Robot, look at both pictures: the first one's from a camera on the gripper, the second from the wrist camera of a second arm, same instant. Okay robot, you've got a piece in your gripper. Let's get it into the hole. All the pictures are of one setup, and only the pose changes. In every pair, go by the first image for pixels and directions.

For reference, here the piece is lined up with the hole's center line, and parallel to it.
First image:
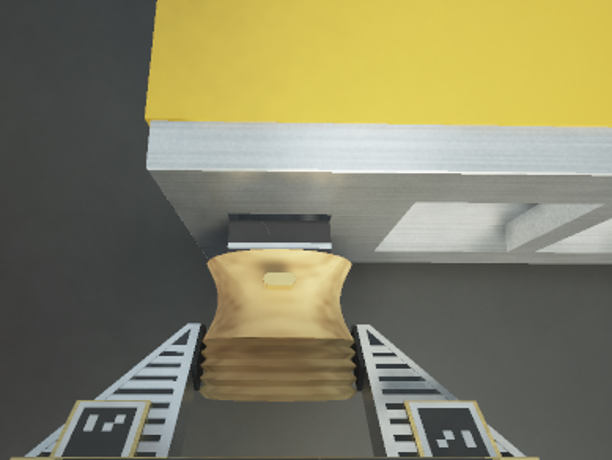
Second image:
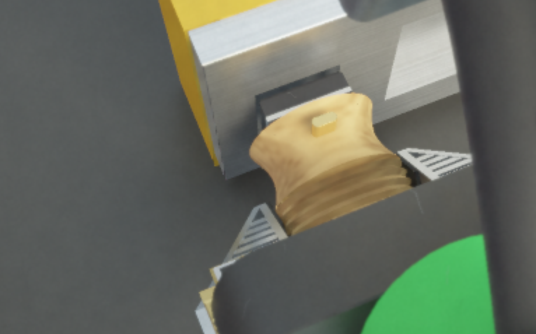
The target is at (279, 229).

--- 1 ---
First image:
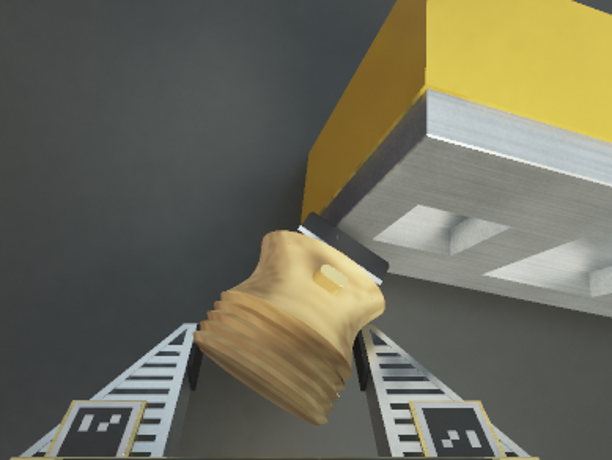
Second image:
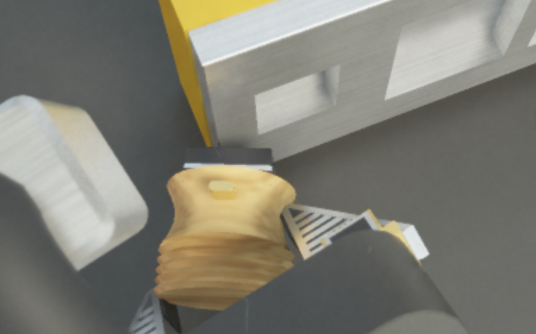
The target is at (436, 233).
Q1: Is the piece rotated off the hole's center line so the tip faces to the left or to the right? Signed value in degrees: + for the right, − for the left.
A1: 21.5
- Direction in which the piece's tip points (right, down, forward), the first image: [0.51, -0.74, 0.43]
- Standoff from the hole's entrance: 6.4 mm

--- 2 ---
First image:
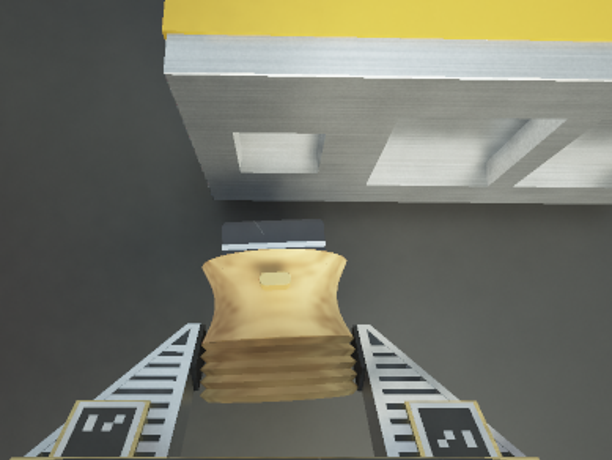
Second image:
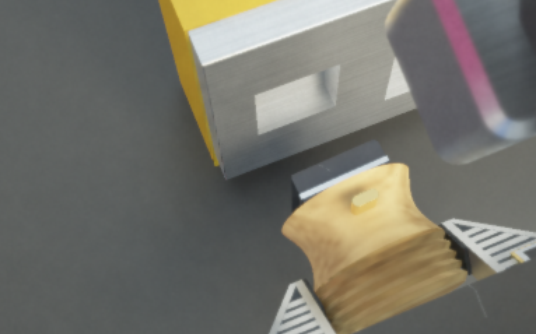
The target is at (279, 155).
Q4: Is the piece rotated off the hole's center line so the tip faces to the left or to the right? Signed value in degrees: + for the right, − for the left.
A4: -3.0
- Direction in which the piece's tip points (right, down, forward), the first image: [-0.05, -0.96, 0.27]
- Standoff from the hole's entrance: 30.1 mm

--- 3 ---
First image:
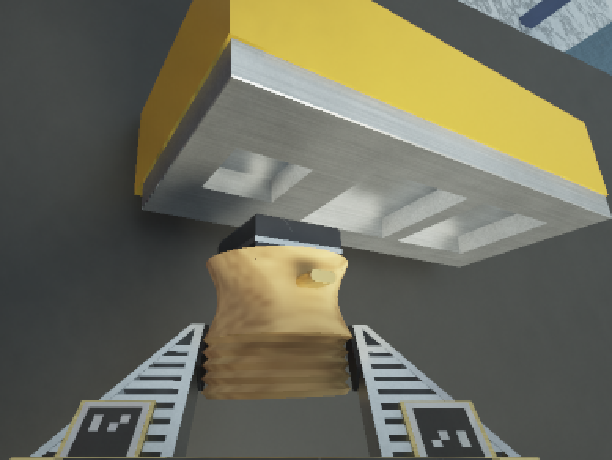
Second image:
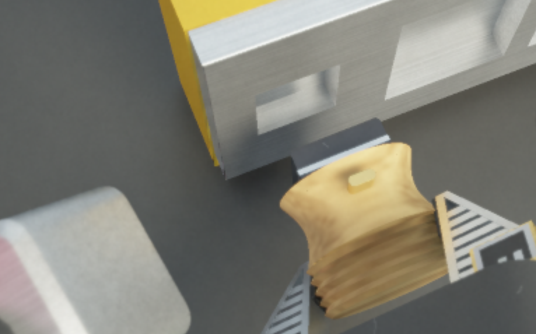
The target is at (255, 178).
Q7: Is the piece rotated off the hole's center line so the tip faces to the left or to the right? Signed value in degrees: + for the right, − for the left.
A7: 1.1
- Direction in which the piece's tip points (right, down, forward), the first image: [-0.02, -0.95, 0.31]
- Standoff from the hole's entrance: 24.5 mm

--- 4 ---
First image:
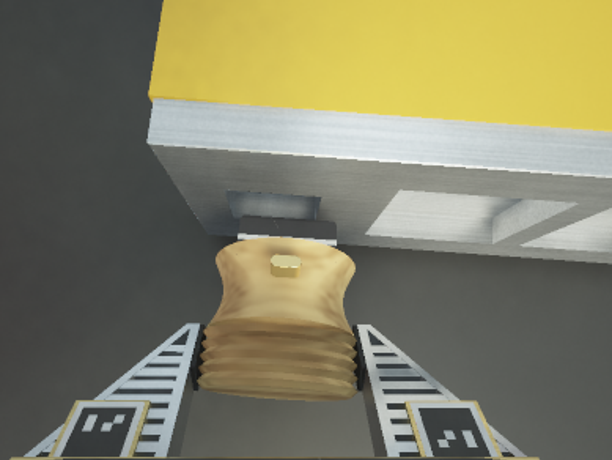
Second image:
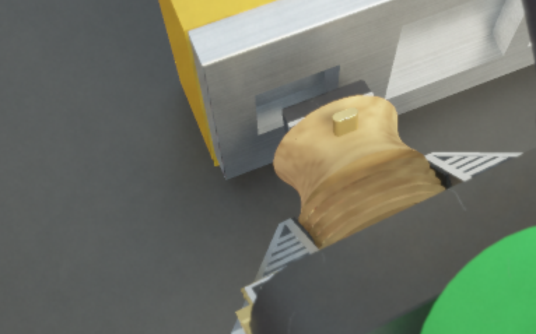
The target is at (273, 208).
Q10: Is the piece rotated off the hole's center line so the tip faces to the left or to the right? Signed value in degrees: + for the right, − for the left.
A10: 0.1
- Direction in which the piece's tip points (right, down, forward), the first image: [0.06, -0.90, 0.44]
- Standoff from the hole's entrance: 9.6 mm
